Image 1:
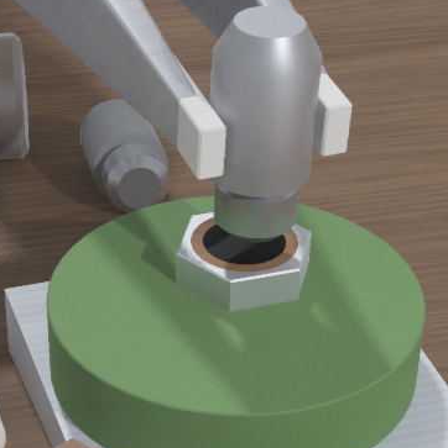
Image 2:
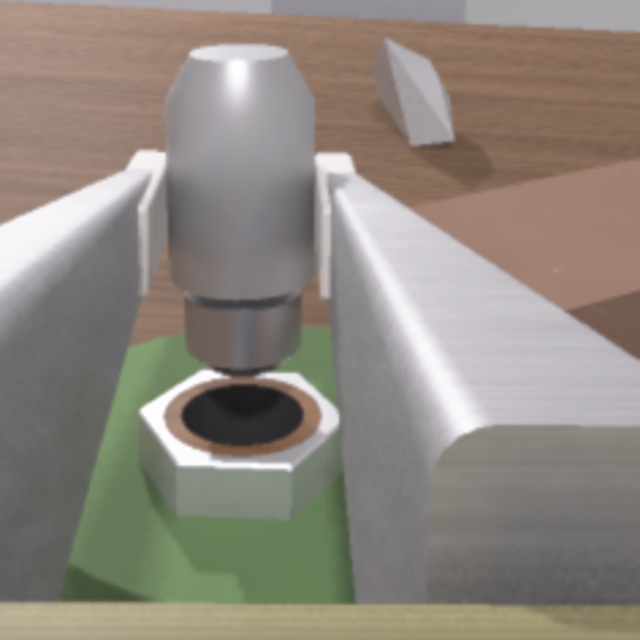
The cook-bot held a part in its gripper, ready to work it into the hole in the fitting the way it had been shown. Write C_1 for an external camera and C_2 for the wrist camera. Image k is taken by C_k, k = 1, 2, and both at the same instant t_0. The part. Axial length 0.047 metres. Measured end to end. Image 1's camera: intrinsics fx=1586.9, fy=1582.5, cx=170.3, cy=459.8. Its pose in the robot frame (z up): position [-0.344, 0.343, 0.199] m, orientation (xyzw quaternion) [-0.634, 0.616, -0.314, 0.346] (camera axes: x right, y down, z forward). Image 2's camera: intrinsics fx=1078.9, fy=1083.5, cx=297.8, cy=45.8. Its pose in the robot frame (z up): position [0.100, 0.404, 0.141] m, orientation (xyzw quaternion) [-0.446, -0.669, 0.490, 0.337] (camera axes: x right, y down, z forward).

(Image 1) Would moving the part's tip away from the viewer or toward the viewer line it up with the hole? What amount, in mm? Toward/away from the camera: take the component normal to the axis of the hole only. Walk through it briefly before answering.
Image 1: tip at (253, 226), hole at (244, 241)
Image 2: tip at (244, 358), hole at (242, 413)
Let g be the gap along the axis, d the offset away from image 1's camera, and s the offset to the right in image 1
s ≈ 1.9 mm
In image 1 it looks 3.3 mm out along the axis: 0.84 g + 0.55 d = 3.3
In image 2 it looks 8.0 mm out along the axis: 0.88 g - 0.43 d + 0.21 s = 8.0
Solving: g = 6.6 mm, d = -4.1 mm
Answer: away, 4.1 mm
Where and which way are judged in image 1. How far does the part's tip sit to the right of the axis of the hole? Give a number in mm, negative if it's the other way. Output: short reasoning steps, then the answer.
Tip at (253, 226), hole at (244, 241)
Gap along the axis ≈ 6.7 mm
Pushed straight in, it lands at (252, 252)
Its miss has a component of 8.6 px to the right
Scale that way ≈ 4.54 px/mm
Offset = 8.6 / 4.54 = 1.9 mm
Answer: 1.9
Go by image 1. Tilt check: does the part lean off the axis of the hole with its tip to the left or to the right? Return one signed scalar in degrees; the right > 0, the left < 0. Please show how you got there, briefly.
Tip at (253, 226)
30 mm back along its center line: (263, 101)
If it were straight, that would be at (259, 101)
The difference has a component of 3.6 px to the right
At about 4.9 px/mm, that's 3.6 / 4.9 = 0.7 mm
Its tail end leans asin(0.7 / 30) = 1° that way, so its tip points to the left
Answer: -1
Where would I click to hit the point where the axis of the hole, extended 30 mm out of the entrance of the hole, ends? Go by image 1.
(249, 120)
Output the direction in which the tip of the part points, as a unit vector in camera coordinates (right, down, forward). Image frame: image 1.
[-0.03, 0.76, 0.65]
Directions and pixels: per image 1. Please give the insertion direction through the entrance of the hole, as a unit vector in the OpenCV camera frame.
[-0.01, 0.75, 0.66]
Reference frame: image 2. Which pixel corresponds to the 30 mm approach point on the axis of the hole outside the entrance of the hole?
(244, 221)
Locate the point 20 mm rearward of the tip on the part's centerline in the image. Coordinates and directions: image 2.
(241, 232)
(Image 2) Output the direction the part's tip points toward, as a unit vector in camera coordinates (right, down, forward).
[0.01, 0.99, 0.17]
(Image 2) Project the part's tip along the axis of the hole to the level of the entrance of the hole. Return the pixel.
(243, 398)
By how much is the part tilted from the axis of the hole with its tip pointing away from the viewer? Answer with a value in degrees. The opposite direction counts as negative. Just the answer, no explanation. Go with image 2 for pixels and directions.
0
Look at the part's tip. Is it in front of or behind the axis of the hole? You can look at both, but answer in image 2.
behind
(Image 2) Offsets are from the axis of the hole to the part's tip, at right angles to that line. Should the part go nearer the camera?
Yes
